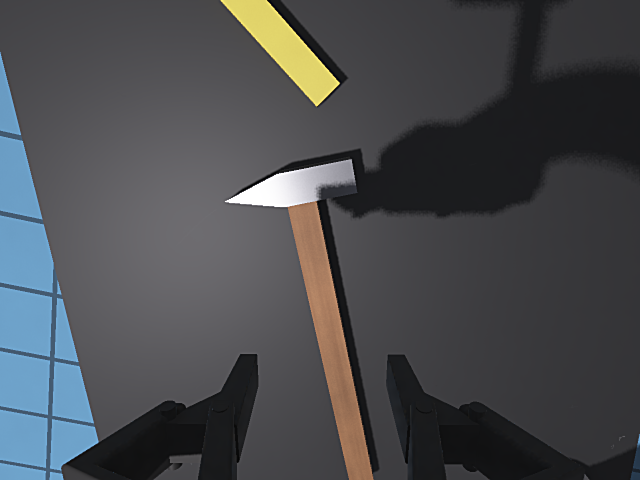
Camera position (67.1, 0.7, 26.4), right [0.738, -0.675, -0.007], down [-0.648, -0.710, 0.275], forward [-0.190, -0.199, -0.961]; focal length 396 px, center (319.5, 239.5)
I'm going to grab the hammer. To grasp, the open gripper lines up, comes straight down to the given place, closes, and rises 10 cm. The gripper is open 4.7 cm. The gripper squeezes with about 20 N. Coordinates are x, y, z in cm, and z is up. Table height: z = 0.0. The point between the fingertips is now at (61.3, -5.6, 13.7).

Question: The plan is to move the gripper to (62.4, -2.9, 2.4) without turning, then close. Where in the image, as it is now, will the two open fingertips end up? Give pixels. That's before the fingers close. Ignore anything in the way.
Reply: (268, 224) and (343, 224)

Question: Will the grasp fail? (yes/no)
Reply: yes

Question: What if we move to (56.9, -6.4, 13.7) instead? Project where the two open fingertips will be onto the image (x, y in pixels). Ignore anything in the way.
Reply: (191, 449) and (311, 450)

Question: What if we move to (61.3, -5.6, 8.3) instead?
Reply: (275, 305) and (369, 305)

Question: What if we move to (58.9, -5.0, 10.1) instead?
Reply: (223, 346) and (325, 346)

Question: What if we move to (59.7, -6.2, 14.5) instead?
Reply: (234, 419) and (366, 420)
